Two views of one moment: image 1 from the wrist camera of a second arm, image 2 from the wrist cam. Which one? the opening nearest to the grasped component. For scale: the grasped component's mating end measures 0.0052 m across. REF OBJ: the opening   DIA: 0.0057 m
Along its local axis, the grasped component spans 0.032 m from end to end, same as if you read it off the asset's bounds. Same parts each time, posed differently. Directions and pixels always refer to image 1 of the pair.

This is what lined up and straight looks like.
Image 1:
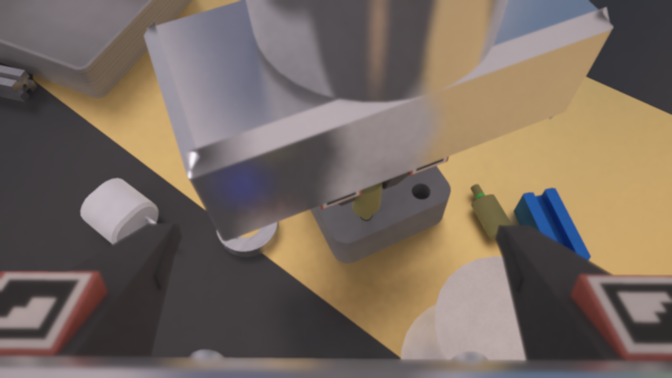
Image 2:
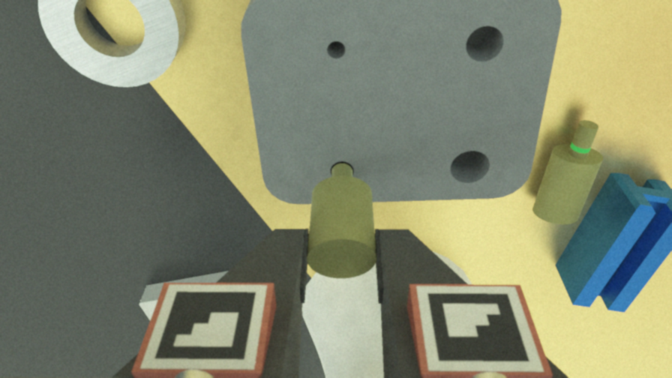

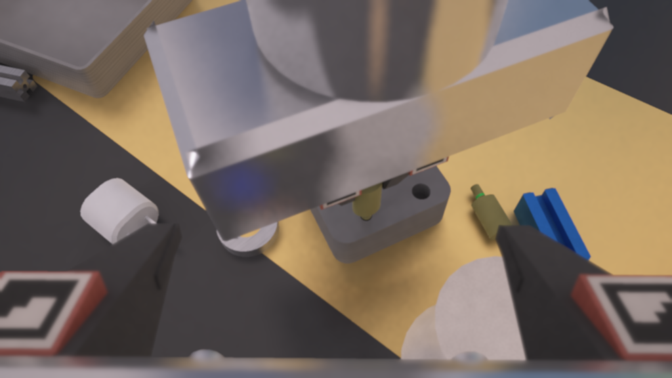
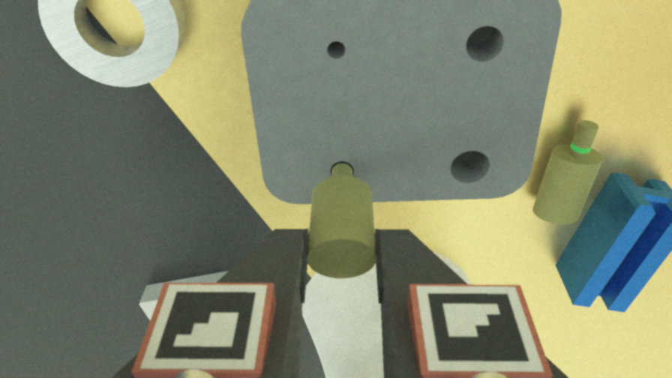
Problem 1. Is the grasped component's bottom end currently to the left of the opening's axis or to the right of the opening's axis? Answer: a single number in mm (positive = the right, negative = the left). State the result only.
0
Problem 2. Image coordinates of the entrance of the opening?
x=366, y=215
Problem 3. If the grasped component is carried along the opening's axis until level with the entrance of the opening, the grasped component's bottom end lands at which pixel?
x=366, y=215
